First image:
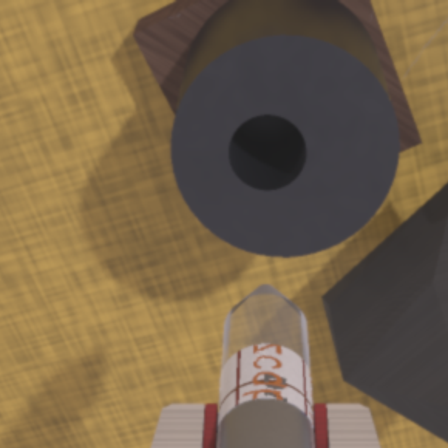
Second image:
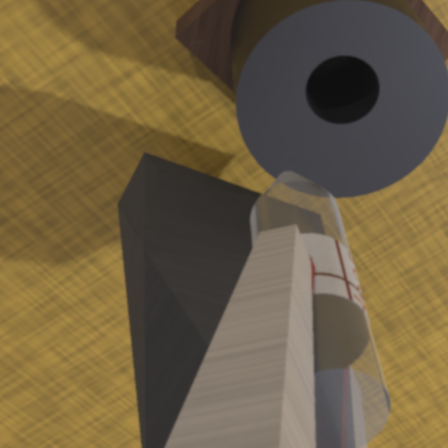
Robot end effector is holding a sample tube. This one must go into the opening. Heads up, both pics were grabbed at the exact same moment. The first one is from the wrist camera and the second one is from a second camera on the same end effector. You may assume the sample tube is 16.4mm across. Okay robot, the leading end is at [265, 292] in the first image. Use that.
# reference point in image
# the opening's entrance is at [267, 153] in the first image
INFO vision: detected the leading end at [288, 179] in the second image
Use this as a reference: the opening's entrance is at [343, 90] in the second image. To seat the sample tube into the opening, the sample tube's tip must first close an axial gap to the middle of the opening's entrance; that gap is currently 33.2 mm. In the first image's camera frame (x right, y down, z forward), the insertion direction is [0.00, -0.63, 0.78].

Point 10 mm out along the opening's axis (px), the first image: [267, 171]
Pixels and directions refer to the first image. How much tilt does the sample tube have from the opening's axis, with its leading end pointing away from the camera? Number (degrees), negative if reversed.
0.0
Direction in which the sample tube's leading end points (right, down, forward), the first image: [0.00, -0.63, 0.78]
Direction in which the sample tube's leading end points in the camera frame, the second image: [-0.23, -0.50, 0.83]
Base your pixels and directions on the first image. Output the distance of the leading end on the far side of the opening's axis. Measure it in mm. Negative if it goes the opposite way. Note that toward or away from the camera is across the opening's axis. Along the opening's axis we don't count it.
16
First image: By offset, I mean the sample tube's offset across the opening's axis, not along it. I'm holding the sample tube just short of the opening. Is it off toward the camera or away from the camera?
It's off away from the camera.
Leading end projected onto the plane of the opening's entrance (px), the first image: [265, 221]
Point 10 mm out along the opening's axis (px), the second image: [349, 108]
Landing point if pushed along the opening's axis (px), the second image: [275, 109]
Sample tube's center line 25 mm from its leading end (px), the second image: [301, 250]
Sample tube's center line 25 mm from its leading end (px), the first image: [265, 359]
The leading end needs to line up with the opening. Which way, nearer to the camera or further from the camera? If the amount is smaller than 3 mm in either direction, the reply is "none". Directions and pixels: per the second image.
none
